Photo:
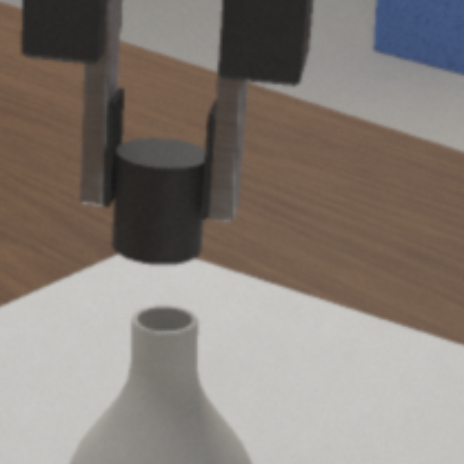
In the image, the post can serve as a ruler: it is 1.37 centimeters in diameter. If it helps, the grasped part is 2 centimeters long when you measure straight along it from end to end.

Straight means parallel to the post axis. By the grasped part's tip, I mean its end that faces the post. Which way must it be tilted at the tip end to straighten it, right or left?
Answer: right
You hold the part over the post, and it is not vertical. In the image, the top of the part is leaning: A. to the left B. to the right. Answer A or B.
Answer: B
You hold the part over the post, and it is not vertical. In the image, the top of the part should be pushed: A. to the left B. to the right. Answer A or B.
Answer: A
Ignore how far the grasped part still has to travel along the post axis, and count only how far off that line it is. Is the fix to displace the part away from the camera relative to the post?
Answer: No
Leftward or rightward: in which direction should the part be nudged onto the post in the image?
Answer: Rightward
